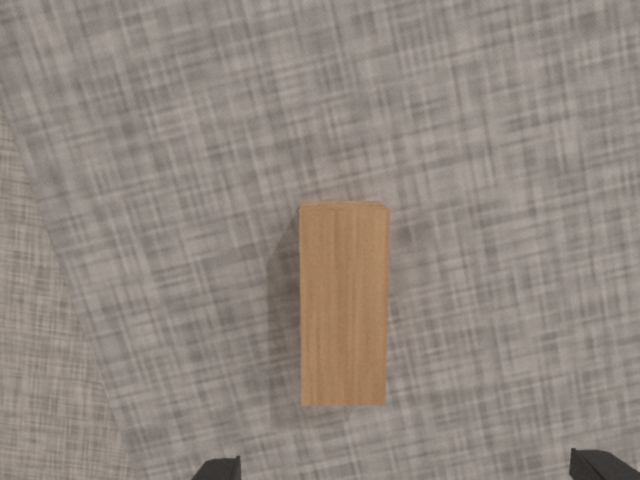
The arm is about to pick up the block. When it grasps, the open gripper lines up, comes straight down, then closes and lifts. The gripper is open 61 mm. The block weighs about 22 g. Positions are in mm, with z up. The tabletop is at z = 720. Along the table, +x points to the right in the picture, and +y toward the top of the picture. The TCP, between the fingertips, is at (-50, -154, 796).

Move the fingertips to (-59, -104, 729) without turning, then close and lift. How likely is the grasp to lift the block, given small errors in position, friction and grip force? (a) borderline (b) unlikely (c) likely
b

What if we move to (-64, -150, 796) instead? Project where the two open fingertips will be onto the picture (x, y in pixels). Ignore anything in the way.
(162, 447) and (494, 439)

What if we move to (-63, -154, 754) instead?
(215, 365) and (438, 360)

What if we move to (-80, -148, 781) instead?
(108, 394) and (392, 388)

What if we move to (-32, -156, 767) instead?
(330, 395) and (577, 389)

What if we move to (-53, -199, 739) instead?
(265, 470) and (453, 466)
